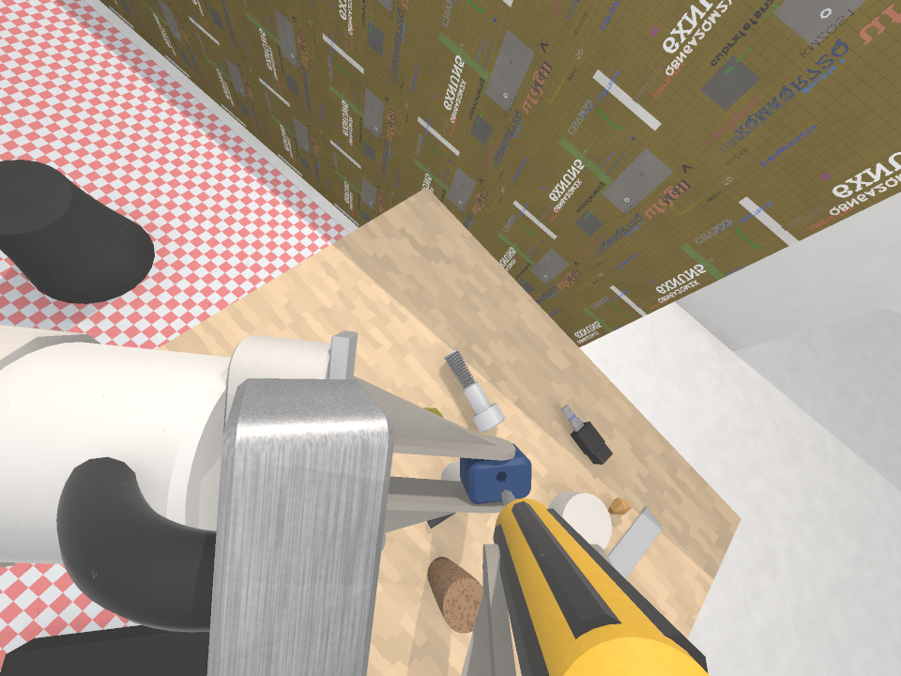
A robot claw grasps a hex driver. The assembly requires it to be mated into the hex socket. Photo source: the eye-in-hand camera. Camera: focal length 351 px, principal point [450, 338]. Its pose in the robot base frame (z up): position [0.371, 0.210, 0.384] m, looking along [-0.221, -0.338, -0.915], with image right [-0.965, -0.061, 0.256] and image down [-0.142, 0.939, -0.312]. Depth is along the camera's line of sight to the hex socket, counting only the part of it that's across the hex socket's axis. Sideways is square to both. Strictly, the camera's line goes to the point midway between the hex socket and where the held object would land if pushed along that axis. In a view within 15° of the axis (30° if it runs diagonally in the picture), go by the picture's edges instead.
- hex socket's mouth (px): [501, 477]
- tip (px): [506, 495]
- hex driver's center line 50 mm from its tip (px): [529, 537]
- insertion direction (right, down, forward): [-0.21, -0.11, 0.97]
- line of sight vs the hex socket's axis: 34 degrees
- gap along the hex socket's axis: 8 mm
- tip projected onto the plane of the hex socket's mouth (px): [499, 484]
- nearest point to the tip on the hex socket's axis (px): [508, 487]
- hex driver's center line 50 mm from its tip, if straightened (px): [587, 618]

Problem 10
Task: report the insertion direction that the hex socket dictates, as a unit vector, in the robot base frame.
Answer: [0.00, -0.42, -0.91]

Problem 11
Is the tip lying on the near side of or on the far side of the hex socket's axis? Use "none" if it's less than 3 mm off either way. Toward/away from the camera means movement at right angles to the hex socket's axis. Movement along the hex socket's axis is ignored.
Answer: none

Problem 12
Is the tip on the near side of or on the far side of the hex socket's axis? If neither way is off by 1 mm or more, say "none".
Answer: far side

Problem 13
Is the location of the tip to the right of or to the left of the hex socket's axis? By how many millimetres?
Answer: left, 2 mm

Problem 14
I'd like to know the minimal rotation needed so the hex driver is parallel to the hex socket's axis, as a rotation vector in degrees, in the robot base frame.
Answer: [-18, -16, 8]

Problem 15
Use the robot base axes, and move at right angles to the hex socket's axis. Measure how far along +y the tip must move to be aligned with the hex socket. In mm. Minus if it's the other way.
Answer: -3

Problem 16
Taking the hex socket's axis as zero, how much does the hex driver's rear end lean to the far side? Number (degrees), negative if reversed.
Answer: -26

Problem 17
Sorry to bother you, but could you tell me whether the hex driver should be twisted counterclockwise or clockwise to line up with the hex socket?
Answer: Counterclockwise

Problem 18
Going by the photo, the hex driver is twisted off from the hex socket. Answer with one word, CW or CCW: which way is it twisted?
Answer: CW
